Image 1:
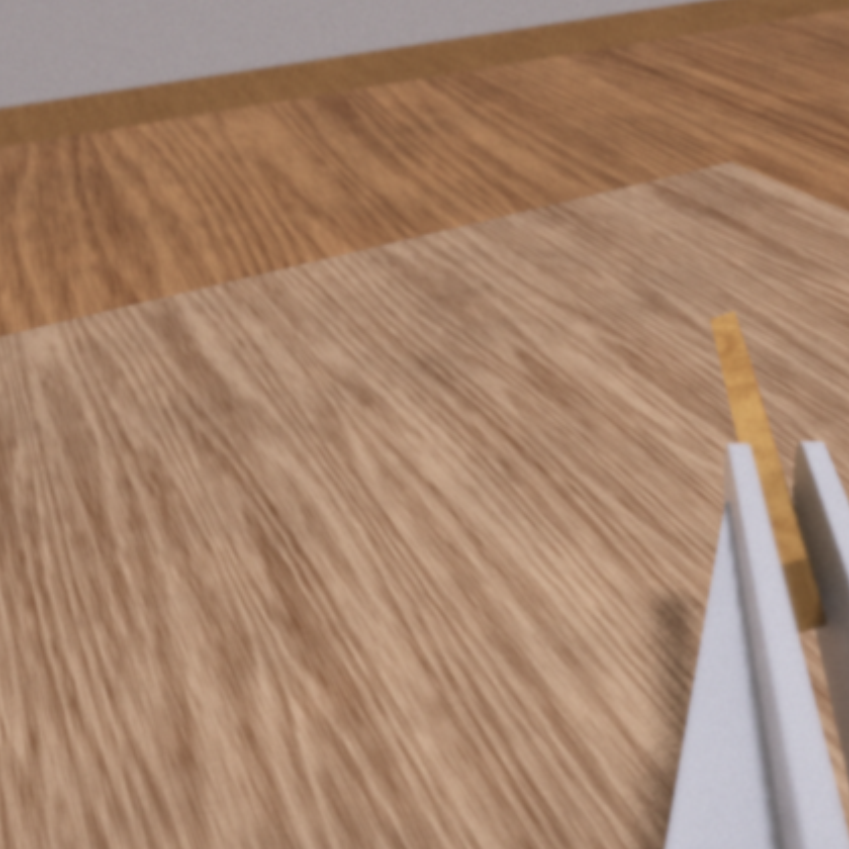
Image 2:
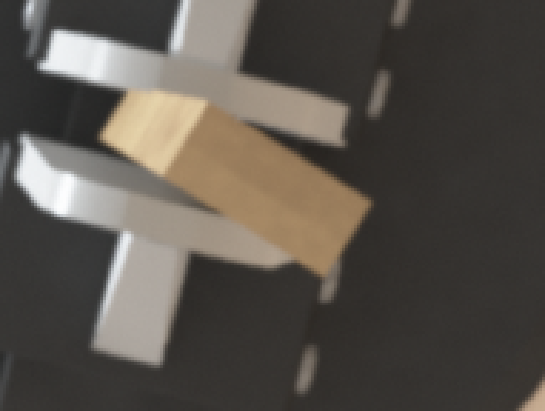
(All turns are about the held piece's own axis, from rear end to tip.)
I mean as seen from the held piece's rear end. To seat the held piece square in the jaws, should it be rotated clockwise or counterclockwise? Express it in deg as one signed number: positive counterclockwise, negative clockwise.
-17.4
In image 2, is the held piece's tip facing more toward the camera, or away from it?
Toward
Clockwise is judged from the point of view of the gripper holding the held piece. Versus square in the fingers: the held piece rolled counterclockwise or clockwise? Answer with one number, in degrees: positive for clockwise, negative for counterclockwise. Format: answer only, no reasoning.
-17.4
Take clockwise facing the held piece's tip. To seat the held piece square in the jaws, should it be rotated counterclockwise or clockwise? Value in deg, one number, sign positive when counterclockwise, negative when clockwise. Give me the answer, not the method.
17.4
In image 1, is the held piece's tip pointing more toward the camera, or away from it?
Away
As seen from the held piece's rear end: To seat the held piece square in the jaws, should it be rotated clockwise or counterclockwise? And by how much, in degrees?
17.4° clockwise
